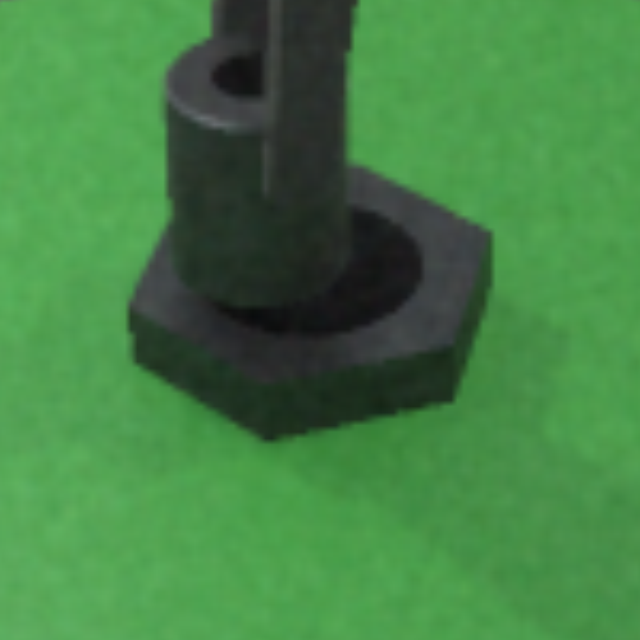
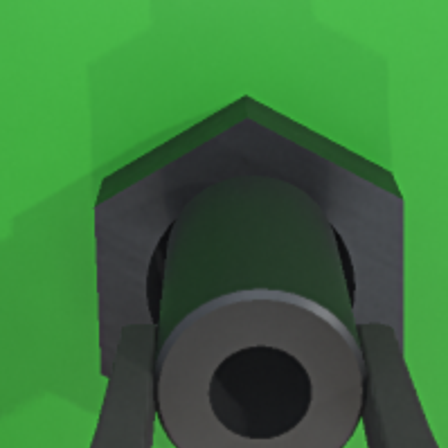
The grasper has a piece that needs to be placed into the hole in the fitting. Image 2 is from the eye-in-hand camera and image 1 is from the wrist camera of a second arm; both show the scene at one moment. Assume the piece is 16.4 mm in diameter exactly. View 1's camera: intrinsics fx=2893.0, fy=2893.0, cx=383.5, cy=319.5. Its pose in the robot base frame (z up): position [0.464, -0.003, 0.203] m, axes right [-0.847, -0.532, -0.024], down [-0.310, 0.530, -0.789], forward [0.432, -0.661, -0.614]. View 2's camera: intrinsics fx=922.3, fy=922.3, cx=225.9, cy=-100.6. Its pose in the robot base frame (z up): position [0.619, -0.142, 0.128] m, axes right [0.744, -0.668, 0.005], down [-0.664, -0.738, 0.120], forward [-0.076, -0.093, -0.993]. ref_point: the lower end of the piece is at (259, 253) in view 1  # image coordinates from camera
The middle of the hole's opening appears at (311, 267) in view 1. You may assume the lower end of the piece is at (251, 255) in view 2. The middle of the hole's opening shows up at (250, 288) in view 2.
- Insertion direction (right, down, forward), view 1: [0.02, 0.79, 0.61]
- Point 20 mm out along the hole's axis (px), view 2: (258, 425)
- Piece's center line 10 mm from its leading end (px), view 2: (255, 318)
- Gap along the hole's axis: 2.7 mm
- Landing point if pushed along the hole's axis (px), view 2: (251, 241)
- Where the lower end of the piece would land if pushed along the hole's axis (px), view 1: (260, 277)
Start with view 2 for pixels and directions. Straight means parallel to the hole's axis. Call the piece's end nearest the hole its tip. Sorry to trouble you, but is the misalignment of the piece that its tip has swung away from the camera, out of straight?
No
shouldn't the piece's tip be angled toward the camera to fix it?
no
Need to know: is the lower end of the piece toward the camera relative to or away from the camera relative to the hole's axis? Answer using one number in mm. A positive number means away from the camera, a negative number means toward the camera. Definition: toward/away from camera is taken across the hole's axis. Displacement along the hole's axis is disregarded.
-4.9
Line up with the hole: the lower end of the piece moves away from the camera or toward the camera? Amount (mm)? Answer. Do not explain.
4.9 mm away
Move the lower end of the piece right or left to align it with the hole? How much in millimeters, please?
0.3 mm left
